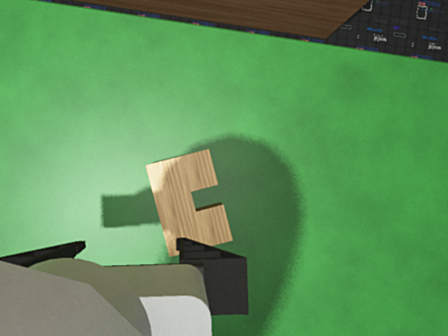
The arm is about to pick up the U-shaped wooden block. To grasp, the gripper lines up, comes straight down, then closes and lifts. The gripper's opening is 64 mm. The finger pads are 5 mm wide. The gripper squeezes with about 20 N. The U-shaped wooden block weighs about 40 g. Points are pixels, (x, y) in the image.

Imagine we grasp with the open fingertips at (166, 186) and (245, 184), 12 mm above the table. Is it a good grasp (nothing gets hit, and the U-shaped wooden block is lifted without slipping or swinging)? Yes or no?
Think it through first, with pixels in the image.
Way in: a finger hits the U-shaped wooden block at (163, 184).
Answer: No
